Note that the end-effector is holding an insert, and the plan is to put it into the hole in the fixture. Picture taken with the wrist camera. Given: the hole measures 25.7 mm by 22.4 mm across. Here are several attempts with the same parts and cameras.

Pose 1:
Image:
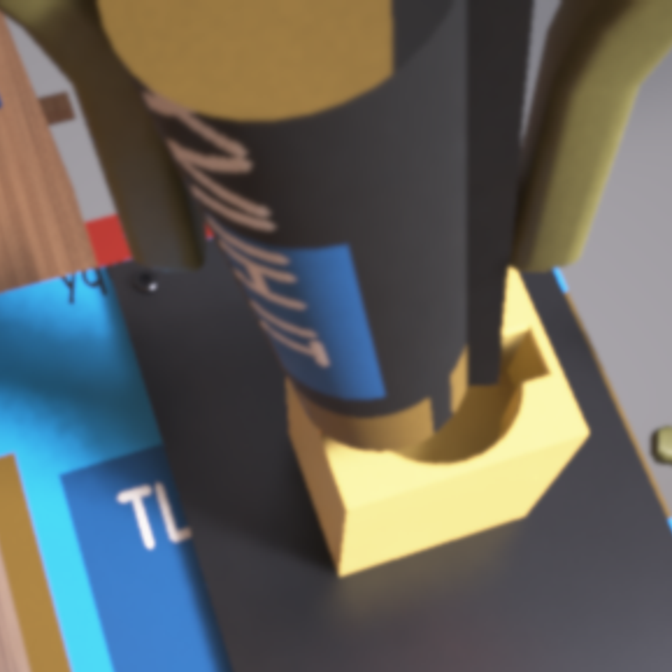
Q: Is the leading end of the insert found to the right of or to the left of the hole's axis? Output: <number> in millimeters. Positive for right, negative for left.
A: -7
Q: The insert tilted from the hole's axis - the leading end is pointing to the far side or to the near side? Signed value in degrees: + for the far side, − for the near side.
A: 6
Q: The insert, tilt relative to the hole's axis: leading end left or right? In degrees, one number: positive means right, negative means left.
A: 9

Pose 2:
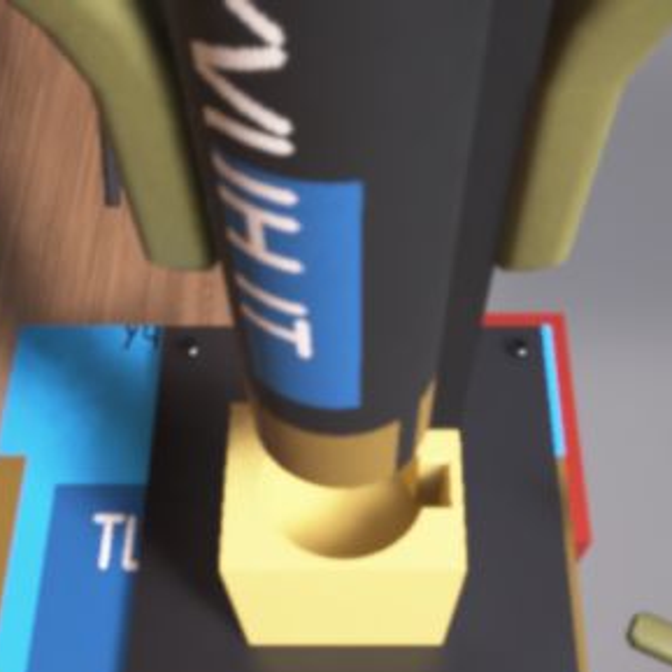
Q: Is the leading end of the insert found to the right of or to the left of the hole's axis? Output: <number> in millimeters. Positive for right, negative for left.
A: 0
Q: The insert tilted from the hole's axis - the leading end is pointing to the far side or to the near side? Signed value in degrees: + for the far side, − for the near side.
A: 0
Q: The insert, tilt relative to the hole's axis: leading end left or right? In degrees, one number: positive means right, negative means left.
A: 0

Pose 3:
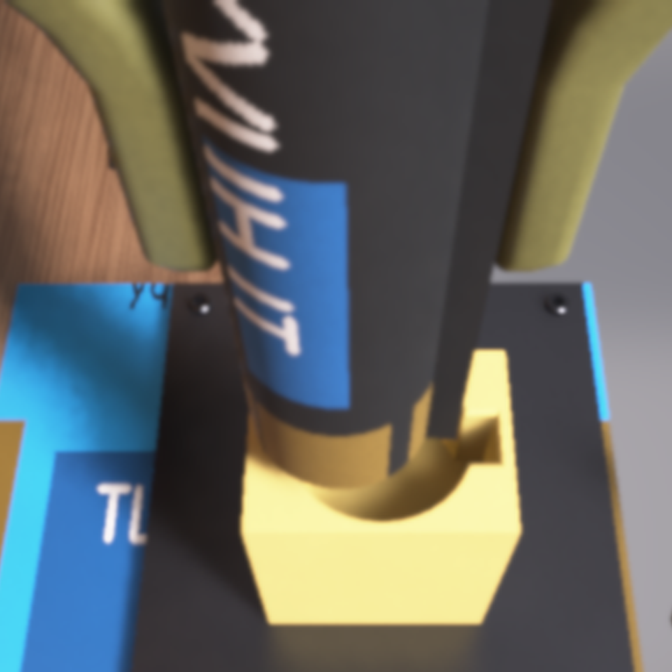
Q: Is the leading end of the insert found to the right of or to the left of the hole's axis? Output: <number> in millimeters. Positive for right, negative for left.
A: -5
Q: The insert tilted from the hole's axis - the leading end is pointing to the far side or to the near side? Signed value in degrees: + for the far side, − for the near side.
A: 0
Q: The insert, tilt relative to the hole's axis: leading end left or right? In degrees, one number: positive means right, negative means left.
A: 0

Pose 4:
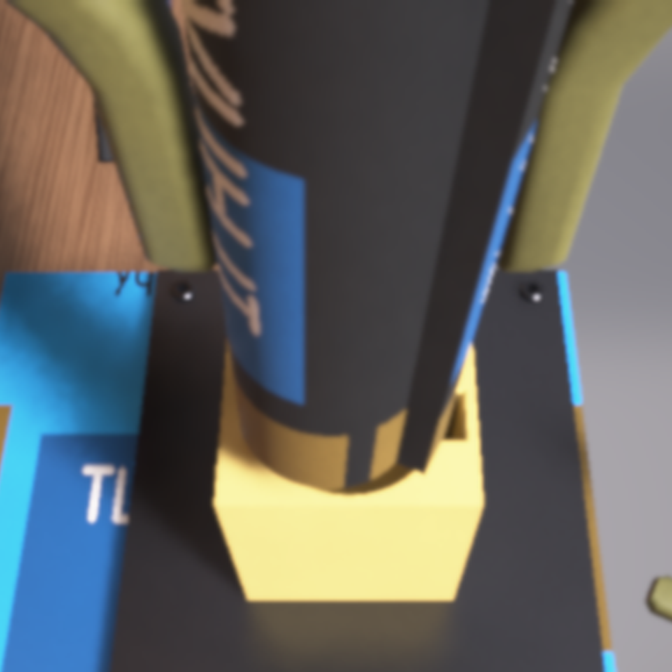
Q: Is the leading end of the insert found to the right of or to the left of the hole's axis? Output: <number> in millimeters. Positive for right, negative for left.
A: -3
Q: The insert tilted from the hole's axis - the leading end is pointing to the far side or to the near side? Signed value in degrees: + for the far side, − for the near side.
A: 0
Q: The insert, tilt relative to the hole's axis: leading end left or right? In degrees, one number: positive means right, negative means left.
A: -3
